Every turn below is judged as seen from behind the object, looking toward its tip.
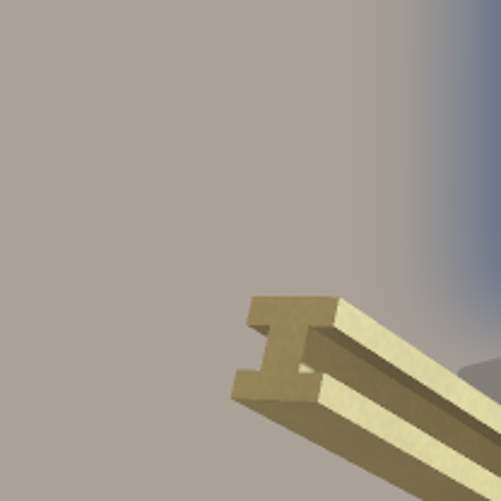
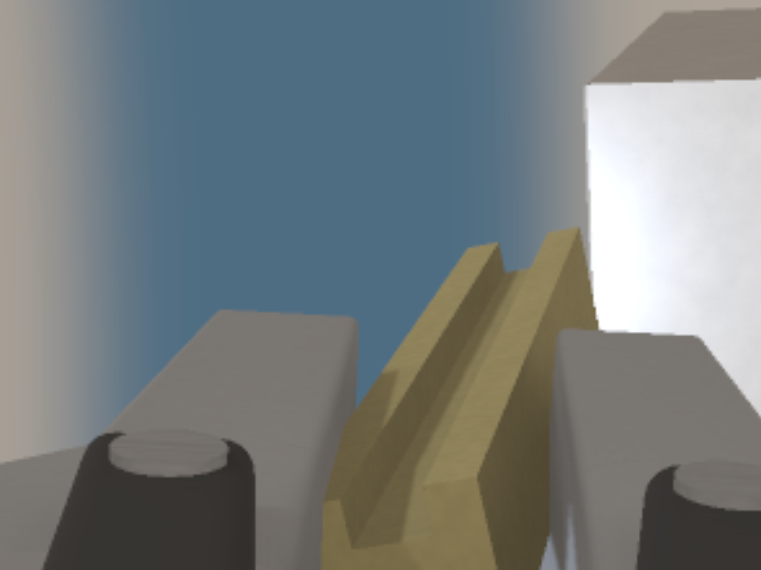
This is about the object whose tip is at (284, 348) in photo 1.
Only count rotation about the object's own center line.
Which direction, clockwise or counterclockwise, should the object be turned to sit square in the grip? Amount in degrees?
15° clockwise
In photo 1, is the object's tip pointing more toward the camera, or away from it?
Toward
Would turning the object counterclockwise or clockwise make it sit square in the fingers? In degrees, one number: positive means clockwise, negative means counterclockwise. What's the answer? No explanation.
15
